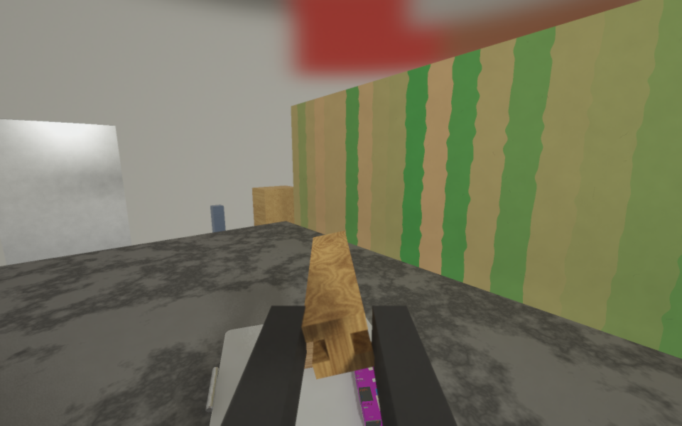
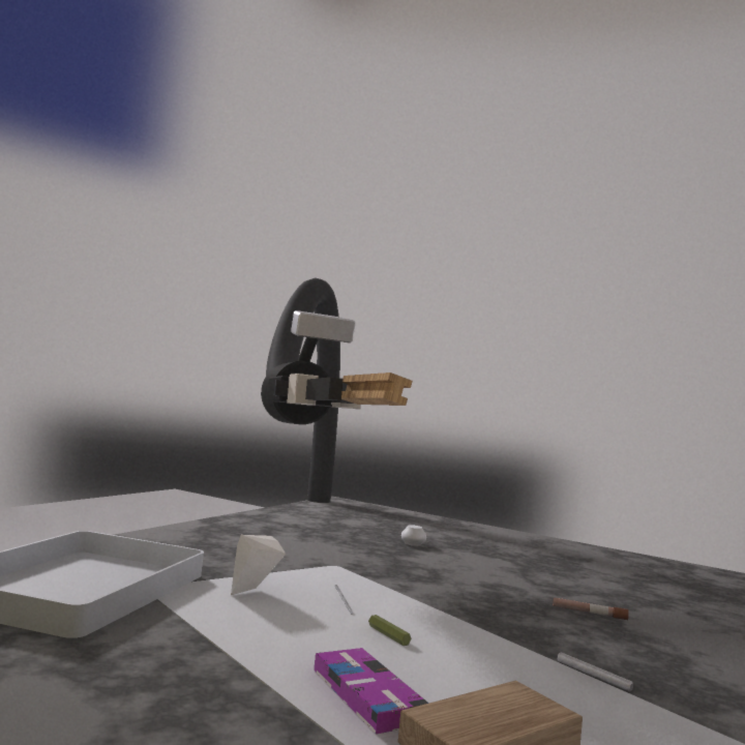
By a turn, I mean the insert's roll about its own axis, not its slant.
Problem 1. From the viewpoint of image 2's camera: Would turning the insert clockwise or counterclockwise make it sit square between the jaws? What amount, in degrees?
counterclockwise, 12 degrees
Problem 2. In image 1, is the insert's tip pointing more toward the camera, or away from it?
away
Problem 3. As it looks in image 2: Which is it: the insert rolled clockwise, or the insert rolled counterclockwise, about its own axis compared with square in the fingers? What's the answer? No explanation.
clockwise
